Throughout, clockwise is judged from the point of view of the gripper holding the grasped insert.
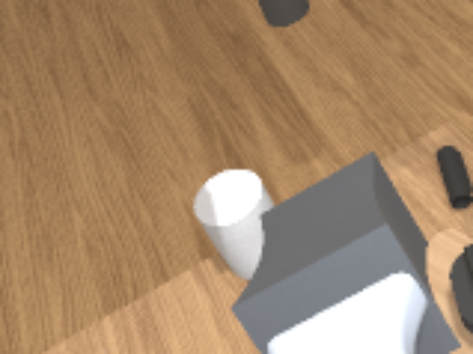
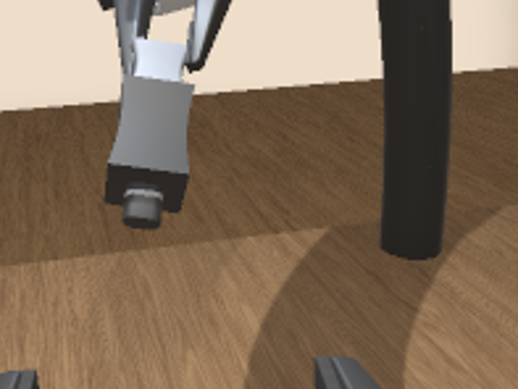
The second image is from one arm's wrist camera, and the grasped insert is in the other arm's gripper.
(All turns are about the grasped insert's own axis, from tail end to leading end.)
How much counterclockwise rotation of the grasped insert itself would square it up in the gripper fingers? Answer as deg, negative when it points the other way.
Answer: -28
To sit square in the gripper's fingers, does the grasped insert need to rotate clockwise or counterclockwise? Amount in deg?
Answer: Clockwise, 28°
